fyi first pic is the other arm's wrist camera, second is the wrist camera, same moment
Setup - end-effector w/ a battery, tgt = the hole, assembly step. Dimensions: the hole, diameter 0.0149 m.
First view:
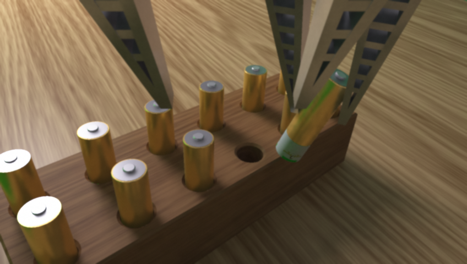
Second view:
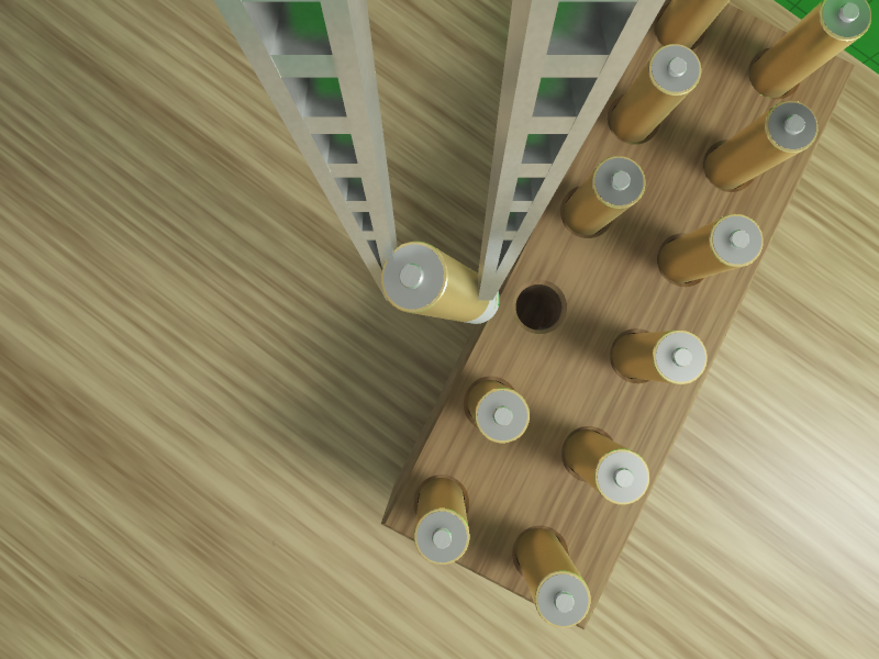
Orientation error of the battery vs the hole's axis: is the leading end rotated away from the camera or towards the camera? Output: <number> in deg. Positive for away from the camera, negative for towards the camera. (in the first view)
3.8

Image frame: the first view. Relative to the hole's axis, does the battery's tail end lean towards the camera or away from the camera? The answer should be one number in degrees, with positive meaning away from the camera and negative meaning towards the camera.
-3.8

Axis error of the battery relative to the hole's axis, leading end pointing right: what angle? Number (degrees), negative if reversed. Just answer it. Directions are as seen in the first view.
-18.8

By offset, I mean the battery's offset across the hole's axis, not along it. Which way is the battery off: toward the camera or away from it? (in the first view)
Toward the camera, 6 mm.

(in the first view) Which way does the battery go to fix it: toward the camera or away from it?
Away from the camera, 6 mm.
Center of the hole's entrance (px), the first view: (250, 152)
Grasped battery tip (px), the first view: (288, 152)
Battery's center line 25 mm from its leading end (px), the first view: (311, 117)
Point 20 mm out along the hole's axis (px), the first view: (252, 122)
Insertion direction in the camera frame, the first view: [-0.04, 0.80, 0.59]
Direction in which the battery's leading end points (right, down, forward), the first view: [-0.35, 0.68, 0.64]
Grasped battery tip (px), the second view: (476, 300)
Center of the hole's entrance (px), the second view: (539, 306)
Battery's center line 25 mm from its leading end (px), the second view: (451, 290)
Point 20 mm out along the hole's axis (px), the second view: (555, 299)
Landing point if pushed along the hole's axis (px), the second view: (474, 303)
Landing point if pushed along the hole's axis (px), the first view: (286, 164)
